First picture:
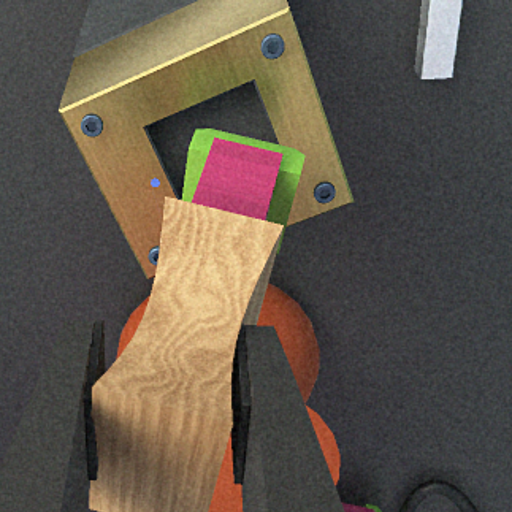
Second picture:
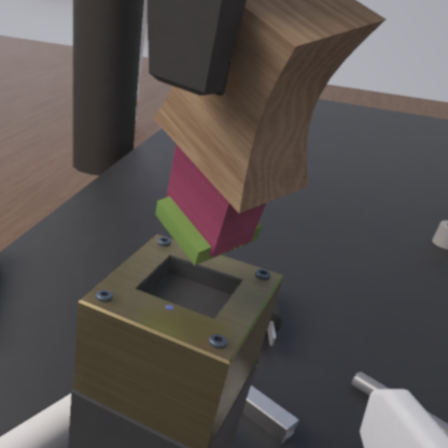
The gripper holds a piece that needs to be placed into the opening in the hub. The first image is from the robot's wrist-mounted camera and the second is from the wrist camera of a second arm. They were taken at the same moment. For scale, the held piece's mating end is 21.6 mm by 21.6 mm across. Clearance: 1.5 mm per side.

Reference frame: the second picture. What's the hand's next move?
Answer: Tilt the piece's back end 3° to the left and 21° away from the viewer, pivoting on its leading end. Roll it 31° anticlockwise, as seen from its back end. Shift the piece 5.4 mm toward the viewer. Then slide it straight in.

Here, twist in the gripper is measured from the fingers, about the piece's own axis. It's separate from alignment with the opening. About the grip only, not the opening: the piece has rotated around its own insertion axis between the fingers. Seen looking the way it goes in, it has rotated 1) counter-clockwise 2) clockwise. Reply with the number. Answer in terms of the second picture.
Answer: 2

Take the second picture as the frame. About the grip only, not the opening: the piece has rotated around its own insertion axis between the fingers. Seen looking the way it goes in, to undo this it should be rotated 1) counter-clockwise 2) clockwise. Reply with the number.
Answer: 1

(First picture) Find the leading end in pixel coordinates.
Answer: (245, 171)

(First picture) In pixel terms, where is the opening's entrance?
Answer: (220, 156)

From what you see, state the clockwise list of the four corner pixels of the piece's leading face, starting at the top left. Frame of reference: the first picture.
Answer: (210, 128), (295, 148), (278, 212), (200, 193)

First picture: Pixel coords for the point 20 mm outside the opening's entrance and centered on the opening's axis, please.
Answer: (223, 196)

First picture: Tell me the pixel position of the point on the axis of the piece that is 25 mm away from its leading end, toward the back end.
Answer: (218, 257)

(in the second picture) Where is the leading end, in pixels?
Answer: (203, 235)

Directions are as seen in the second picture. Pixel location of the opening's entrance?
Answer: (190, 284)

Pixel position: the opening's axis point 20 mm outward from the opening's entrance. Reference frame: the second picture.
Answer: (201, 226)

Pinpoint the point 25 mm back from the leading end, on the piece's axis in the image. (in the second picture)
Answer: (220, 173)

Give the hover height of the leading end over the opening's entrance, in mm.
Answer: 14.4

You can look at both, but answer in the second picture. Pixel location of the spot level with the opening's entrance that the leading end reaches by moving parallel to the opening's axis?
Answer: (195, 275)

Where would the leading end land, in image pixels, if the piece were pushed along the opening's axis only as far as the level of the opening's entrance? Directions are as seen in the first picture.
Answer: (241, 143)
